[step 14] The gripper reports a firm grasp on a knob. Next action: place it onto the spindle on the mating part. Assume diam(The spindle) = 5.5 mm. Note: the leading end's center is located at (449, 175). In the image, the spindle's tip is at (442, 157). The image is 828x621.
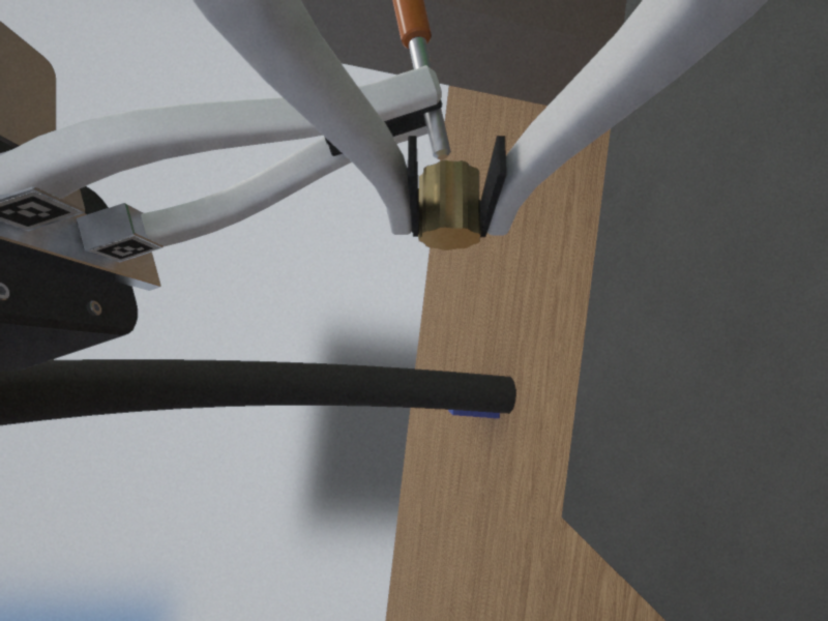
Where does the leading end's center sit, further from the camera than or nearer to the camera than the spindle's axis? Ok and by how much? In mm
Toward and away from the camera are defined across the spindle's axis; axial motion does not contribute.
1 mm nearer

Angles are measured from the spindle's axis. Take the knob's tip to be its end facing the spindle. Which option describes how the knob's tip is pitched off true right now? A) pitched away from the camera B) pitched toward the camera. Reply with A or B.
A

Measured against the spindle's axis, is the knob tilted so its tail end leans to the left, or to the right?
left

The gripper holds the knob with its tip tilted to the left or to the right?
The tip is tilted to the right.

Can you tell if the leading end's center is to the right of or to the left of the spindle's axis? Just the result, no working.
right

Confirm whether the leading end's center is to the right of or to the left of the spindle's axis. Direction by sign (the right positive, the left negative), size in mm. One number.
1

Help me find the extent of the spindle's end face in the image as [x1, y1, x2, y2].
[437, 154, 447, 159]

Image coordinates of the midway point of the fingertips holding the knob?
(449, 221)

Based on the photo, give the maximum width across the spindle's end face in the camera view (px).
11

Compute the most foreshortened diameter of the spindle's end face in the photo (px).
5

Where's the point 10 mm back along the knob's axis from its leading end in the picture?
(449, 207)

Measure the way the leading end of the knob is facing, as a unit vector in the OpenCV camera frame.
[0.02, -0.98, 0.22]

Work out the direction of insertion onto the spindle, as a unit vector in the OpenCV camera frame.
[-0.20, -0.97, 0.12]

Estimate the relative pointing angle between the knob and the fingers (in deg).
90

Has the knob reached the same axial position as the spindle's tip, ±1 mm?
no

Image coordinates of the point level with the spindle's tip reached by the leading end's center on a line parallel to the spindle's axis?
(445, 155)
